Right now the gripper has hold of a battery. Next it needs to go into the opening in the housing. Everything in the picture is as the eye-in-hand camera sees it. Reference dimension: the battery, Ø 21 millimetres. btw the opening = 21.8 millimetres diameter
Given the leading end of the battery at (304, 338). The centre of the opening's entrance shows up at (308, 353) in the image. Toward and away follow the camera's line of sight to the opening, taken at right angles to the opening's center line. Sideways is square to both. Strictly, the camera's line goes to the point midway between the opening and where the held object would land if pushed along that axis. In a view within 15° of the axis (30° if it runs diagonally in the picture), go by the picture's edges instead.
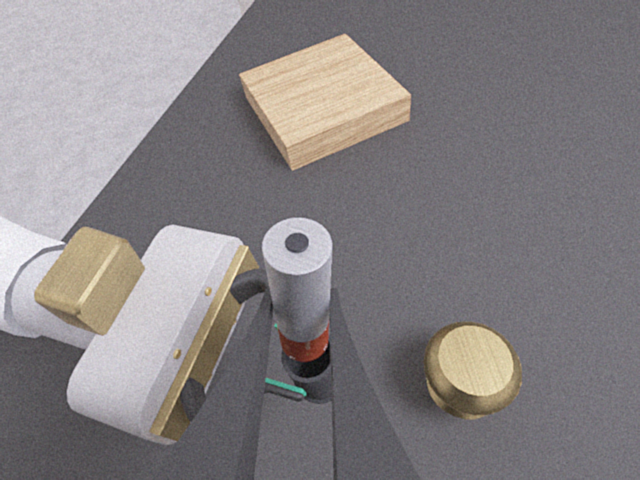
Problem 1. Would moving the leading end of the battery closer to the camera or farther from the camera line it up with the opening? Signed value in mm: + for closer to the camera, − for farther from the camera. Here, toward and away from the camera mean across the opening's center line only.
3

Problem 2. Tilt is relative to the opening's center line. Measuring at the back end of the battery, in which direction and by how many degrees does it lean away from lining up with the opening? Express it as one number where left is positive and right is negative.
-8.8°

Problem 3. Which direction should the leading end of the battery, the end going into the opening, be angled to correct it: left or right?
right

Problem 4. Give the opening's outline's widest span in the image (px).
49

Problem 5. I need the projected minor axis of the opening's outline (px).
46

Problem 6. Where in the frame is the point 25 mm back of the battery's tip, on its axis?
(302, 312)

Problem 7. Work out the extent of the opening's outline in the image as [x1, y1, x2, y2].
[285, 330, 332, 378]

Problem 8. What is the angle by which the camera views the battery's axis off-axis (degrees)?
23.3

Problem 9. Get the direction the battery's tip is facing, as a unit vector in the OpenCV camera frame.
[0.00, 0.60, 0.80]

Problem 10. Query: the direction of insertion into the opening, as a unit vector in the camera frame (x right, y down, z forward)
[0.14, 0.54, 0.83]

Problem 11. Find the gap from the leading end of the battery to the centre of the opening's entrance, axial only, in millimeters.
11

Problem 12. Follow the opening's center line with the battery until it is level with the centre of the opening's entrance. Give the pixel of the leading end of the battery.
(308, 346)
